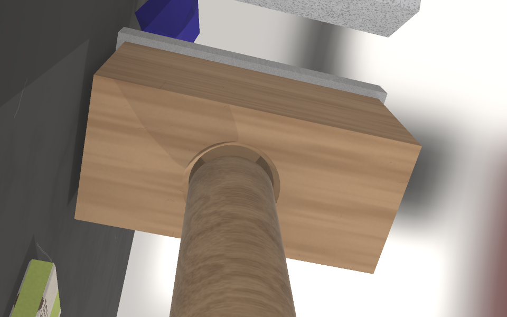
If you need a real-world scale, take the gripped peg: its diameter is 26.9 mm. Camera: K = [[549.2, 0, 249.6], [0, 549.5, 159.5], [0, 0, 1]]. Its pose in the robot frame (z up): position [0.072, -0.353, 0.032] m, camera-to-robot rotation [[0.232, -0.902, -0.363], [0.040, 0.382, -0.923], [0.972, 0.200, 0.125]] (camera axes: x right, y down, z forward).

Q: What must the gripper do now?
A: It's lined up and straight, so slide it straight in.
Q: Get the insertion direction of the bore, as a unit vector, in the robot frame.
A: [0.00, -1.00, 0.00]
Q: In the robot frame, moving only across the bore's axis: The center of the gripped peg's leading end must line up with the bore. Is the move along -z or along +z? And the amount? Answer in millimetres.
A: 0 mm
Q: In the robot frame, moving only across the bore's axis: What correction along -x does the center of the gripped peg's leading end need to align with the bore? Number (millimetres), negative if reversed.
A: 0
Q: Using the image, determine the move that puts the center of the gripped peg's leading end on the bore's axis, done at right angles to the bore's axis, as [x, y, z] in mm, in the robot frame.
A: [0.1, 0.0, 0.2]
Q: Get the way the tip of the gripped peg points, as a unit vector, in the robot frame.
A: [0.00, -1.00, 0.00]
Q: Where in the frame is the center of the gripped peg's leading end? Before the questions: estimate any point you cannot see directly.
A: x=230, y=192
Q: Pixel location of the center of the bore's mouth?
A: x=231, y=187
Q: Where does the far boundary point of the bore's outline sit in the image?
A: x=231, y=225
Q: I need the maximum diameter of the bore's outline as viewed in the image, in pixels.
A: 86 px
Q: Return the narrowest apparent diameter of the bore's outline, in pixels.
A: 77 px
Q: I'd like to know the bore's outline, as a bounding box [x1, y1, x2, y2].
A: [188, 147, 273, 225]
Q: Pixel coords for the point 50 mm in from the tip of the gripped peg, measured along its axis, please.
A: x=232, y=285
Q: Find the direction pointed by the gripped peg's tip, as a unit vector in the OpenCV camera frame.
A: [-0.04, -0.38, 0.92]
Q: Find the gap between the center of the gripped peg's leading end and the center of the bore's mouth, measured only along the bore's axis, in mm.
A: 3 mm
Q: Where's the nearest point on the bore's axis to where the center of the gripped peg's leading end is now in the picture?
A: x=231, y=192
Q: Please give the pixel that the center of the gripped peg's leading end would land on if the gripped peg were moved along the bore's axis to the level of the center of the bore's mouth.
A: x=230, y=187
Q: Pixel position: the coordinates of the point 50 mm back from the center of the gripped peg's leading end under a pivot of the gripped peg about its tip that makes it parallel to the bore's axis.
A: x=232, y=285
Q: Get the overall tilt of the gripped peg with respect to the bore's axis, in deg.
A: 0°
